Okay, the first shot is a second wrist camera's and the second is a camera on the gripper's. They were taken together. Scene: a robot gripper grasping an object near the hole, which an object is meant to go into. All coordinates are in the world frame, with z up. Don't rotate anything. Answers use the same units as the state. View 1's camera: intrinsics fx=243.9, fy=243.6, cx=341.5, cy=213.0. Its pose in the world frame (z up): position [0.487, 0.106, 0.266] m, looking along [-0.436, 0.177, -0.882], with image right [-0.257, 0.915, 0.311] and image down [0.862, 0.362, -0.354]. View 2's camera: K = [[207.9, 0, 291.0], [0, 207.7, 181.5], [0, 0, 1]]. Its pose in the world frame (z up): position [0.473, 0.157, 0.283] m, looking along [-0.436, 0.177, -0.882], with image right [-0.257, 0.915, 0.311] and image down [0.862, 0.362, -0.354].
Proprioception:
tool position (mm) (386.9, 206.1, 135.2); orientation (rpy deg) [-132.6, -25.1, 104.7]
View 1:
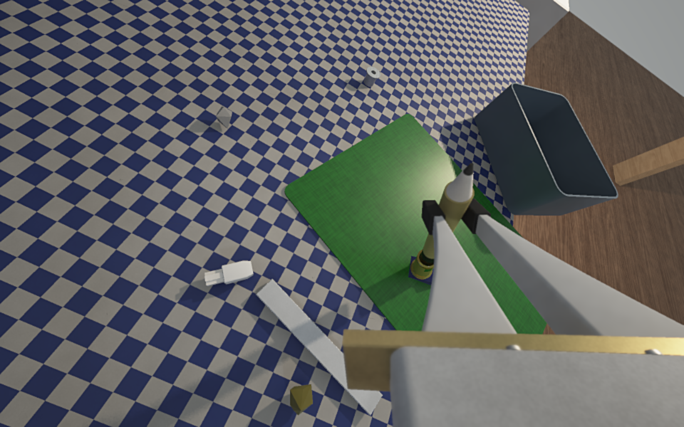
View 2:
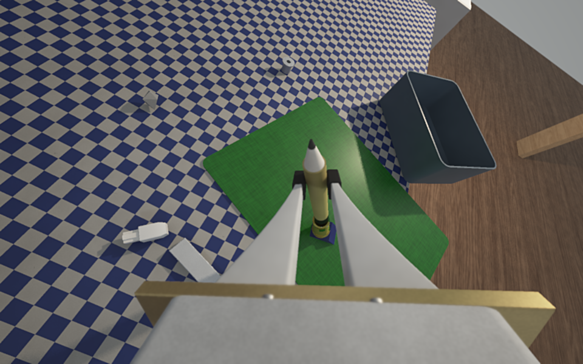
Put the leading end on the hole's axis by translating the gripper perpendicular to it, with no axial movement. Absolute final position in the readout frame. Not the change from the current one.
(386.8, 205.8, 135.1)
